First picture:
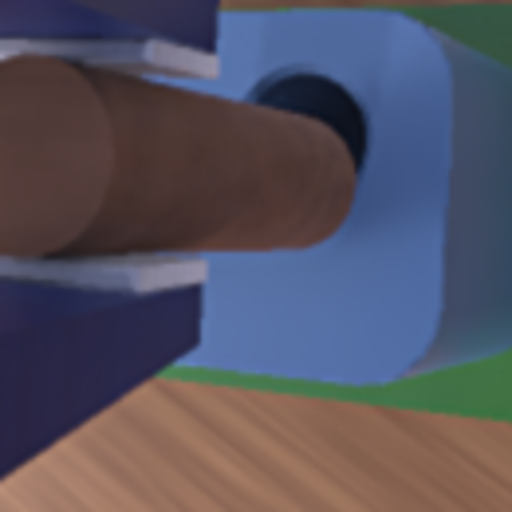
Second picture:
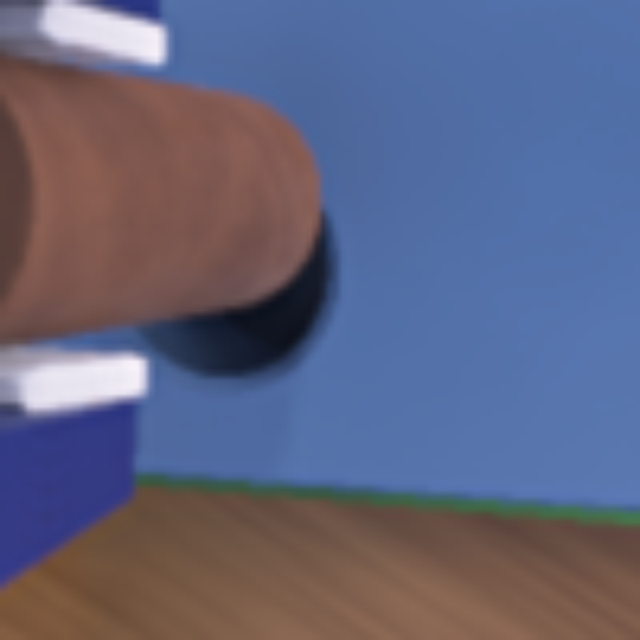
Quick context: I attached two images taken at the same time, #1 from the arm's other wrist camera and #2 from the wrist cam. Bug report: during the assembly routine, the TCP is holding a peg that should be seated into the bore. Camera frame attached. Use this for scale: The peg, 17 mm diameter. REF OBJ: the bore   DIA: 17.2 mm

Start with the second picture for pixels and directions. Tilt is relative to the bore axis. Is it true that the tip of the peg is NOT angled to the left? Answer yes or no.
yes

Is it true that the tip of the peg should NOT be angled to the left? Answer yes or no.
no

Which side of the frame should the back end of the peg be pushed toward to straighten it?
Right

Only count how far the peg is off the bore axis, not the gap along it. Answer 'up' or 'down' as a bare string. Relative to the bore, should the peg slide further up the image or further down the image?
down
